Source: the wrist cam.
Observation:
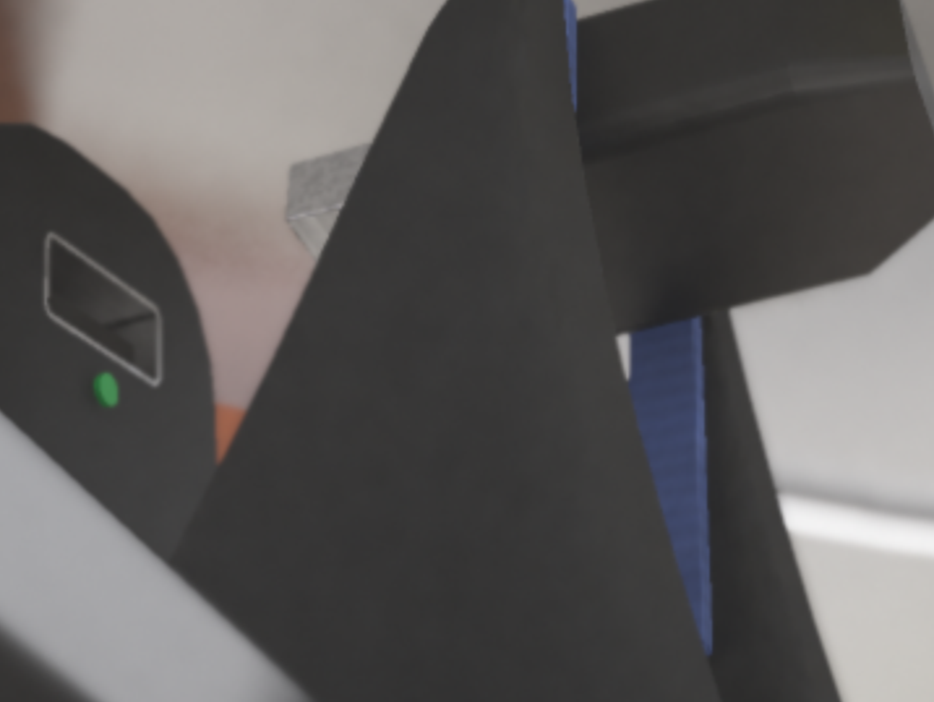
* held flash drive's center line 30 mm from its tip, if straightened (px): [814, 127]
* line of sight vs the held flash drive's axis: 69°
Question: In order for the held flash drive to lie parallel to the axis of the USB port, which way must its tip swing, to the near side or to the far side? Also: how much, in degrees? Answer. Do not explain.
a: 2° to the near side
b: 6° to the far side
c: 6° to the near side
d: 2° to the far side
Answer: d
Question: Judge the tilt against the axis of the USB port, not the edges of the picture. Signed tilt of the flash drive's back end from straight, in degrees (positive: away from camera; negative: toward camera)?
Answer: +2°
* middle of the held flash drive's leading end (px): [329, 252]
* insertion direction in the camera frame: [-0.94, 0.24, 0.26]
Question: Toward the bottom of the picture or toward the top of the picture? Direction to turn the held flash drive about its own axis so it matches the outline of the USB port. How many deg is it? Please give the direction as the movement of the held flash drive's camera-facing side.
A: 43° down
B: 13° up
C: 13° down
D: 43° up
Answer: C
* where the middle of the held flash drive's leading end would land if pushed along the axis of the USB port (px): [103, 311]
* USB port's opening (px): [104, 311]
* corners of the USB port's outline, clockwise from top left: [48, 235], [156, 312], [156, 383], [46, 310]
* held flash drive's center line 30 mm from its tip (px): [816, 125]
